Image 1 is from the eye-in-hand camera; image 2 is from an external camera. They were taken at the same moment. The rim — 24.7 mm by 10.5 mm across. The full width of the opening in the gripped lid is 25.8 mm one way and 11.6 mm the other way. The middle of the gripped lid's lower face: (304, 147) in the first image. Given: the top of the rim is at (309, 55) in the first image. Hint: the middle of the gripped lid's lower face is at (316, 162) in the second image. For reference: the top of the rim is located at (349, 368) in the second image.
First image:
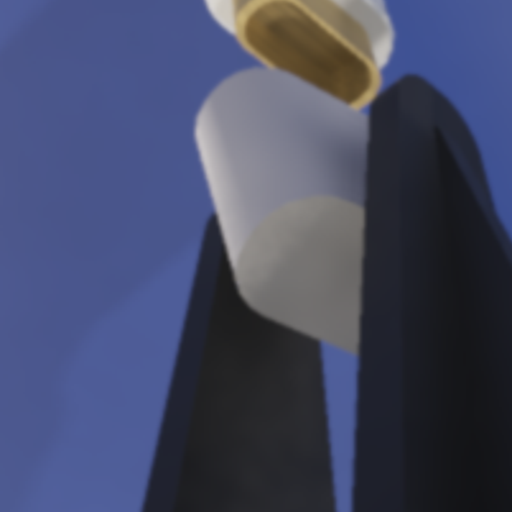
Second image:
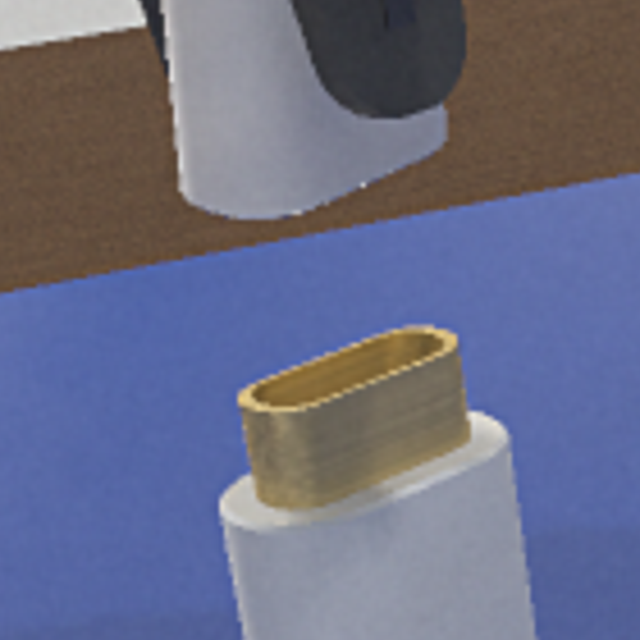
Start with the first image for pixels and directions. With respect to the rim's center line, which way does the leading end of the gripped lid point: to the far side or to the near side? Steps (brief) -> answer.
Leading end at (304, 147)
20 mm back along its center line: (343, 235)
If it were straight, that would be at (323, 253)
The difference has a component of 12.3 px to the near side
At about 6.73 px/mm, that's 12.3 / 6.73 = 1.8 mm
Its tail end leans asin(1.8 / 20) = 5° that way, so its leading end points to the far side
Final answer: Far side
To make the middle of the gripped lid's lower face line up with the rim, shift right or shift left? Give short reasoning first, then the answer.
Leading end at (304, 147), rim at (309, 55)
Gap along the axis ≈ 20.9 mm
Pushed straight on, it lands at (289, 59)
Its miss has a component of 20.3 px left
Scale that way ≈ 7.03 px/mm
Offset = 20.3 / 7.03 = 2.9 mm
Final answer: Right
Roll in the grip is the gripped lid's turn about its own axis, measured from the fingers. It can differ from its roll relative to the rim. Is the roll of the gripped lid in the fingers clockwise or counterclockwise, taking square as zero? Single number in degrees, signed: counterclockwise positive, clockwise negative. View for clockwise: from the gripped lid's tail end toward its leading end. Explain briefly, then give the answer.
Across its leading end, its midline runs from (271, 193) to (339, 99)
Square in the fingers, that would run from (263, 189) to (346, 104)
So it's rolled about 9° counterclockwise
Final answer: 9
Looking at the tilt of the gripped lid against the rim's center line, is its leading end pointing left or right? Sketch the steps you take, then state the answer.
Leading end at (304, 147)
20 mm back along its center line: (343, 235)
If it were straight, that would be at (323, 253)
The difference has a component of 23.3 px right
At about 8.92 px/mm, that's 23.3 / 8.92 = 2.6 mm
Its tail end leans asin(2.6 / 20) = 7° that way, so its leading end points left
Final answer: Left
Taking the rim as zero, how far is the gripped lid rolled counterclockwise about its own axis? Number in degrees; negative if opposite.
9
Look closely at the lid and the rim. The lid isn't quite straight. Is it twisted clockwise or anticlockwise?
anticlockwise
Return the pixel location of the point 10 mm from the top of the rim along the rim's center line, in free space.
(317, 94)
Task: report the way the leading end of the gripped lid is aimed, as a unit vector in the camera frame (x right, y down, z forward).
[-0.23, -0.44, 0.87]
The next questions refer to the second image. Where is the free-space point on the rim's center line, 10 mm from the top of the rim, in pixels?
(334, 275)
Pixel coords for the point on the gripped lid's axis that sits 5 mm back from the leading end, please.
(313, 115)
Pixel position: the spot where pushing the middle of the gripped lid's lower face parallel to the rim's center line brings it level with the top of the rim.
(348, 358)
